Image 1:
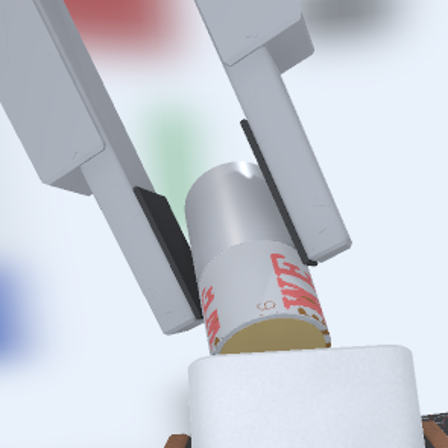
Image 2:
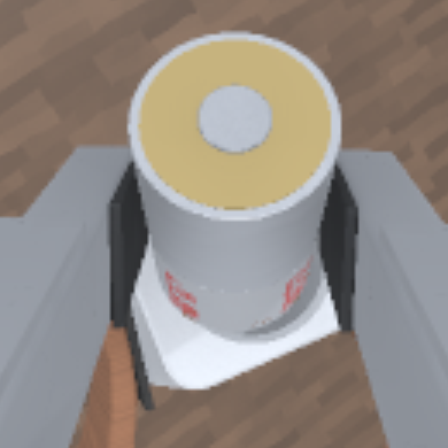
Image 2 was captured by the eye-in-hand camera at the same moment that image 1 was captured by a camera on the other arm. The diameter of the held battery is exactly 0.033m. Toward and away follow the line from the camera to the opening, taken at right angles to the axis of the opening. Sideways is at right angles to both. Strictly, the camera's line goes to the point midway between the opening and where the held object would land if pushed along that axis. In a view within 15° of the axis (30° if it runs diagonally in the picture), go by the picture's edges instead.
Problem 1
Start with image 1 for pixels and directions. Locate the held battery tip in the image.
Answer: (272, 356)
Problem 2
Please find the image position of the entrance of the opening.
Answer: (297, 379)
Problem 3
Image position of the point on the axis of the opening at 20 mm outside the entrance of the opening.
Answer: (291, 309)
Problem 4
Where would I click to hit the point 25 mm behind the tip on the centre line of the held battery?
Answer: (255, 289)
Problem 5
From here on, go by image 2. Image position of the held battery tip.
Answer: (232, 258)
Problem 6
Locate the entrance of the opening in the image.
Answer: (251, 255)
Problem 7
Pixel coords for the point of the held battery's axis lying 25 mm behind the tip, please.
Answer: (233, 212)
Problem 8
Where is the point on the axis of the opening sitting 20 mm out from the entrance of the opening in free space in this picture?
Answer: (276, 243)
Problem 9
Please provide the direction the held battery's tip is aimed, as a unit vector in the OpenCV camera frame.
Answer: [0.00, 0.40, 0.92]
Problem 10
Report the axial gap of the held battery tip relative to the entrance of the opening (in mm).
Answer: 7.1 mm
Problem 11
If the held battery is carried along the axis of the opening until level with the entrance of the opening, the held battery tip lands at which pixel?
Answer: (225, 261)
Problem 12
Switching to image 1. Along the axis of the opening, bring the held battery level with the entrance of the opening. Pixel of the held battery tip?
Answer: (274, 381)
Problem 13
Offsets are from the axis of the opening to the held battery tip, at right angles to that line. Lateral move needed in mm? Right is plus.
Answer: 6.3 mm
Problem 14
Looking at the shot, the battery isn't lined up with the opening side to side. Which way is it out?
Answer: Left
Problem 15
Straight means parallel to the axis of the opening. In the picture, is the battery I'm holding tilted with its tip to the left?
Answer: No
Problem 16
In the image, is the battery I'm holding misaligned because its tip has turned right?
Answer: Yes
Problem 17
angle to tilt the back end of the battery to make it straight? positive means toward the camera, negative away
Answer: +17°
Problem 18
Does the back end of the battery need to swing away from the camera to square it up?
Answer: No
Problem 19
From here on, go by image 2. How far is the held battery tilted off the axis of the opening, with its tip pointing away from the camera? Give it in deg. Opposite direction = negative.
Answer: 6
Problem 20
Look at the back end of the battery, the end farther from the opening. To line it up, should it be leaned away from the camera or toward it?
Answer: Away
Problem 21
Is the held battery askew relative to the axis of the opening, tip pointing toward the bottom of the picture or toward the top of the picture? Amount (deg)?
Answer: down, 18 degrees
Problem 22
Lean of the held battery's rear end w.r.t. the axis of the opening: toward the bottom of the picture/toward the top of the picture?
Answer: up
